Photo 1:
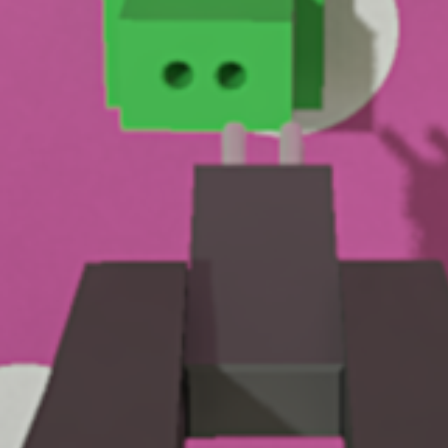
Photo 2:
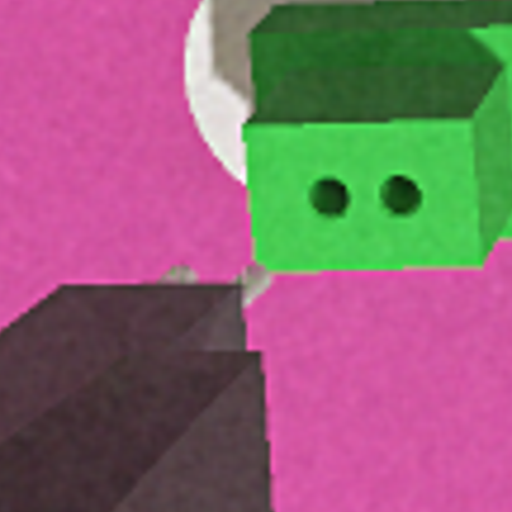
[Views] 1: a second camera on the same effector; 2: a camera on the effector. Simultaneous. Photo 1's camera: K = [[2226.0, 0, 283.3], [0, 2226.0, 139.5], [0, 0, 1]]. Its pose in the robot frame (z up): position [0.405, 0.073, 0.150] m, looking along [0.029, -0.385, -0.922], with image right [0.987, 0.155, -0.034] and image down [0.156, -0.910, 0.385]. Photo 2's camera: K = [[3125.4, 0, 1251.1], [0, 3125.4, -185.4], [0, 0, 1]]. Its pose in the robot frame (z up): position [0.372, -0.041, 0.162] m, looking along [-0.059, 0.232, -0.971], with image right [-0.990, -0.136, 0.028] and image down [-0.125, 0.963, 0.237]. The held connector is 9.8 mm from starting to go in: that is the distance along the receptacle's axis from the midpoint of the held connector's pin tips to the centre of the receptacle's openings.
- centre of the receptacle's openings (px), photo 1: (205, 76)
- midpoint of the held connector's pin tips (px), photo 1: (262, 132)
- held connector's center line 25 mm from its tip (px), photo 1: (264, 358)
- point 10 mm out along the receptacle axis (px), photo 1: (194, 135)
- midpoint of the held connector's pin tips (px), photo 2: (219, 277)
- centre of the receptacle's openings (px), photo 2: (362, 196)
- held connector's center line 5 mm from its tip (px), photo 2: (181, 310)
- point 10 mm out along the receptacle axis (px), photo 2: (309, 273)
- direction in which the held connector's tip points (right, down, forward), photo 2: [0.02, -0.15, 0.99]
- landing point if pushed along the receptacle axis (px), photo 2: (277, 202)
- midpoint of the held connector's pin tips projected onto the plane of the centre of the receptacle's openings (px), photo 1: (269, 75)

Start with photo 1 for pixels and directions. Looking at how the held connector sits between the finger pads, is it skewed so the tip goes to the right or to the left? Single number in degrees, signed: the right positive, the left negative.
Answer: 0

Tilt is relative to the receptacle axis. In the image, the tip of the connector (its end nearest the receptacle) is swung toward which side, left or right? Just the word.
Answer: left

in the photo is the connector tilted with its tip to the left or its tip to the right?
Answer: left

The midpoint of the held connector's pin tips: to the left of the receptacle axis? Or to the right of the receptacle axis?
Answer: right

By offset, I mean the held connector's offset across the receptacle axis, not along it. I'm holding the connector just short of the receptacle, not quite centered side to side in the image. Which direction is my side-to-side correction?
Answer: Leftward.

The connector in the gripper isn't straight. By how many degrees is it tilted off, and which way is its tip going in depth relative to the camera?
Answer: 5°, tip toward the camera

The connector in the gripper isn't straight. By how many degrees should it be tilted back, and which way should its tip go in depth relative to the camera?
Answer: 5°, tip away from the camera

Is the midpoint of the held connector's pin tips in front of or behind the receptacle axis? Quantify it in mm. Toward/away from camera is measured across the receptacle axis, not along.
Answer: in front, 1 mm

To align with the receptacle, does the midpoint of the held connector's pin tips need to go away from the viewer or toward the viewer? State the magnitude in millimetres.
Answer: away, 1 mm

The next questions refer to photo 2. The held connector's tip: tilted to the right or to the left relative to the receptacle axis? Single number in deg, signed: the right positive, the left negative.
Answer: 3
